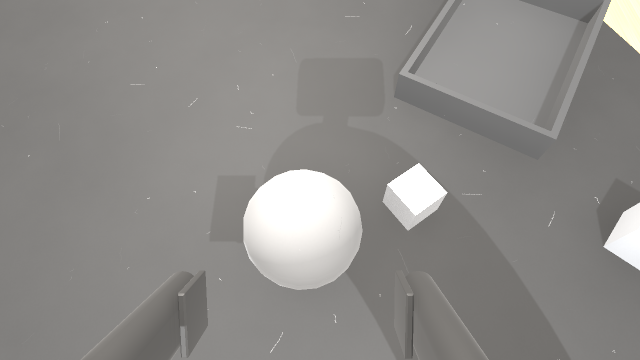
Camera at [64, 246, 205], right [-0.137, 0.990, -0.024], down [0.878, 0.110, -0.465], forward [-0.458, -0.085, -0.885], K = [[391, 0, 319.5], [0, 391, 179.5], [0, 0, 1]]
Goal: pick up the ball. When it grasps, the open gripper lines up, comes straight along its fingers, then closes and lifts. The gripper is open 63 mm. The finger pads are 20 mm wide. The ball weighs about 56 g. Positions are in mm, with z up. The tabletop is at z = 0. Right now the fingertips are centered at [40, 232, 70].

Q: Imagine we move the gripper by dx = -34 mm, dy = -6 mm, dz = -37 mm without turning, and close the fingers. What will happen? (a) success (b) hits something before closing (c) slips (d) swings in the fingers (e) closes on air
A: a
